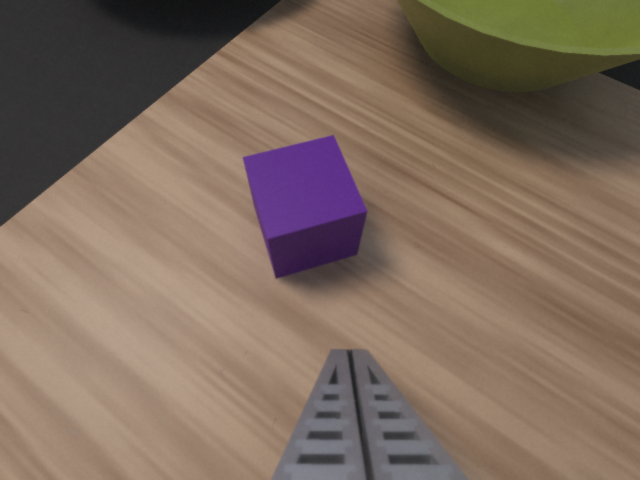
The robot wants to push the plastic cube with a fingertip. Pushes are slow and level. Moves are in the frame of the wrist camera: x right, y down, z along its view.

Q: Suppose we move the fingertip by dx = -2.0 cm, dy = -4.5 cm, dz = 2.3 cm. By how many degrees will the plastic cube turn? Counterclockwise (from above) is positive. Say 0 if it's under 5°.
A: -28

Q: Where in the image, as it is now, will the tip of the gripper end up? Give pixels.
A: (282, 212)
